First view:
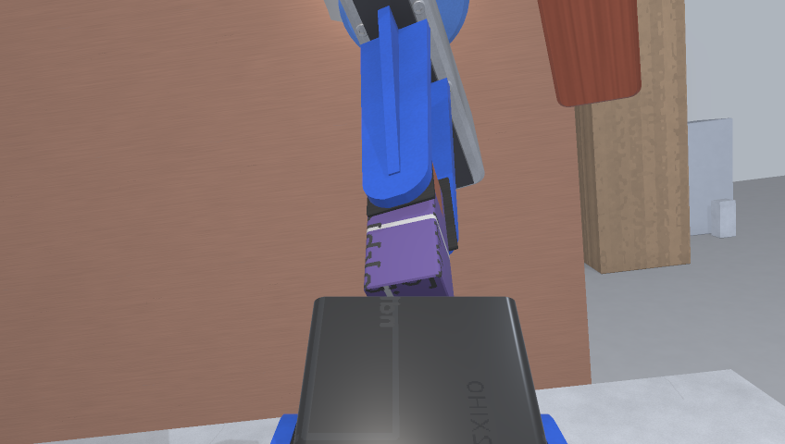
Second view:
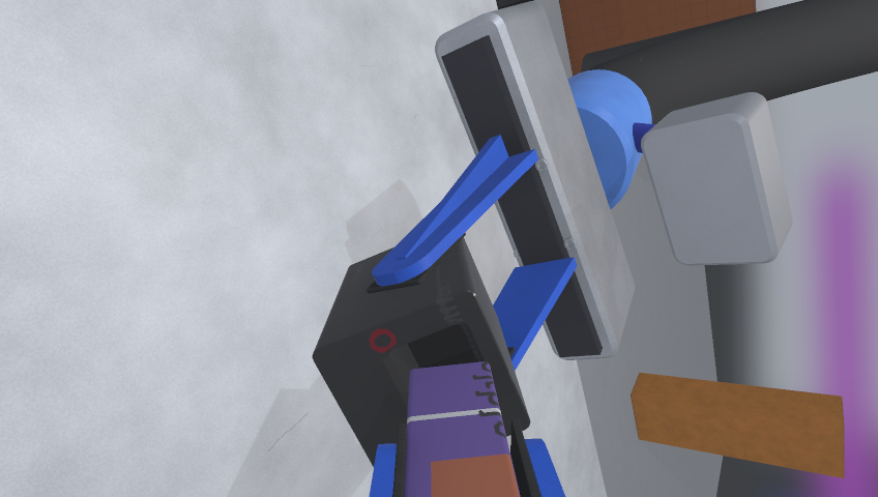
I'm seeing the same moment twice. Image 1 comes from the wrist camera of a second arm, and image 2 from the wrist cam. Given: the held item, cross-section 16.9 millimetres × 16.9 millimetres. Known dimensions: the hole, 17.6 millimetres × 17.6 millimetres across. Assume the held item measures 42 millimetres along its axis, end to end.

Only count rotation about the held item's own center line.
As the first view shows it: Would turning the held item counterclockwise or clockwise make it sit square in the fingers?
counterclockwise

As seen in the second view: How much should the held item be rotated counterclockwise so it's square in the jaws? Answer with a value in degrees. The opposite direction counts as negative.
-5
